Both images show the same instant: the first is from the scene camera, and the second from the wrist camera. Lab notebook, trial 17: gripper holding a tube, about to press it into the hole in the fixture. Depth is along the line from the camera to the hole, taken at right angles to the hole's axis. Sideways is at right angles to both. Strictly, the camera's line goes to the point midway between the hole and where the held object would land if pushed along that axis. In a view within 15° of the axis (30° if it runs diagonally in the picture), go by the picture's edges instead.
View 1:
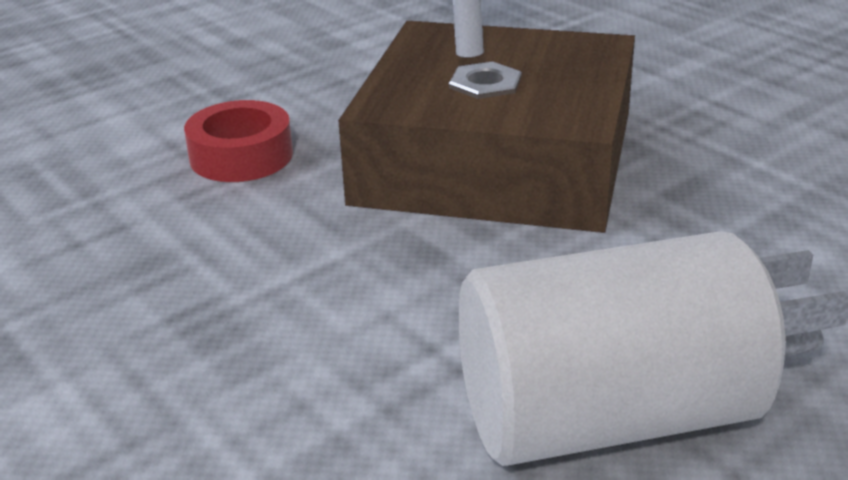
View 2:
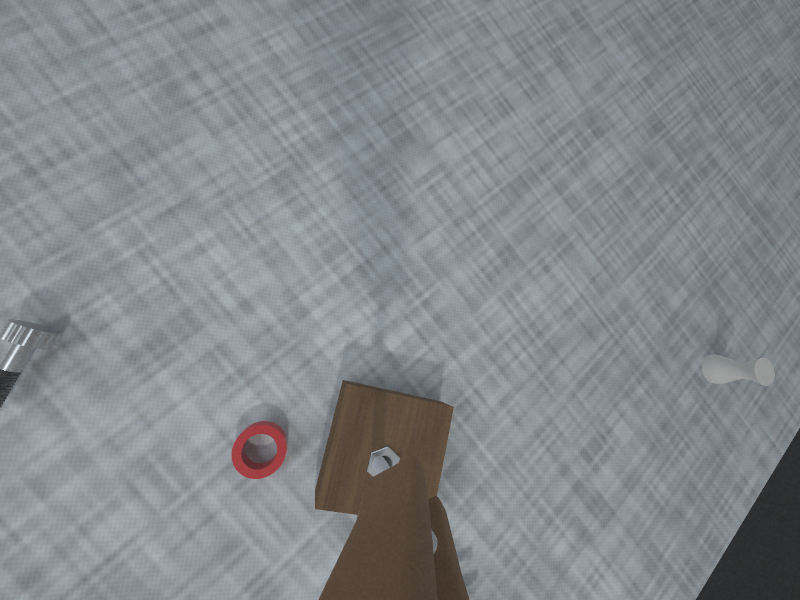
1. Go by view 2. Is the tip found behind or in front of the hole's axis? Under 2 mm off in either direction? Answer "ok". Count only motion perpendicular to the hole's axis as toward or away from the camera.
in front
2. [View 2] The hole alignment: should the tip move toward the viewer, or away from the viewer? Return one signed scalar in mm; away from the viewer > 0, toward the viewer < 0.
4.3
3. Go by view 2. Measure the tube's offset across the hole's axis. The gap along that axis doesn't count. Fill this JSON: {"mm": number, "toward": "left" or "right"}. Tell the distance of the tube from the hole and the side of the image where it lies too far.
{"mm": 1.7, "toward": "left"}
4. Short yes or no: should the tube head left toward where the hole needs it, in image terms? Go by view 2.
No
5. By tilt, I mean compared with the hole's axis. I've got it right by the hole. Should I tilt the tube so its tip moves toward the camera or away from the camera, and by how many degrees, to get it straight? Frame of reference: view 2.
Tip toward the camera, 5°
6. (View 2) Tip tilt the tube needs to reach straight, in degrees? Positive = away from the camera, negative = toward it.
-5°
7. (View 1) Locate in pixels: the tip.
(469, 52)
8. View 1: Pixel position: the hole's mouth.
(485, 76)
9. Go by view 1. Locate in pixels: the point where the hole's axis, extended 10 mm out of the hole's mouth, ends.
(485, 36)
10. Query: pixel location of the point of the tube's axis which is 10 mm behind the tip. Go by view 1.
(467, 11)
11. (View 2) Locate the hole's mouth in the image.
(384, 464)
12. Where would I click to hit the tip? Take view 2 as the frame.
(379, 462)
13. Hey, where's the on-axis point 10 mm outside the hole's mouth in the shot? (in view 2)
(388, 471)
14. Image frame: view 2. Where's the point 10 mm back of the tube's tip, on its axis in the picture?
(381, 468)
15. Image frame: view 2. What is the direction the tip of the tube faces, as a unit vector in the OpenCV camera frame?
[-0.20, 0.21, 0.96]
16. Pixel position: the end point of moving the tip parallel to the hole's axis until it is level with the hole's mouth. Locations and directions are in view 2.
(377, 459)
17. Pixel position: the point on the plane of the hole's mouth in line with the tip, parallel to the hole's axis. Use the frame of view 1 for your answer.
(469, 71)
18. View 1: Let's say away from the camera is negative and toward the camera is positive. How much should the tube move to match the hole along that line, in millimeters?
+2.6 mm
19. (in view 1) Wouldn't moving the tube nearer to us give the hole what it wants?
Yes
